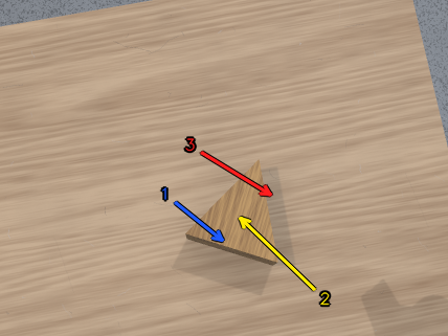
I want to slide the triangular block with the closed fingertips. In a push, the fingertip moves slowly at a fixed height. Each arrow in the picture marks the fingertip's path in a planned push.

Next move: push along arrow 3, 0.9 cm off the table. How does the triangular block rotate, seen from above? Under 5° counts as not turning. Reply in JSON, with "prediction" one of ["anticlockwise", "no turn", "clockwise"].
{"prediction": "clockwise"}
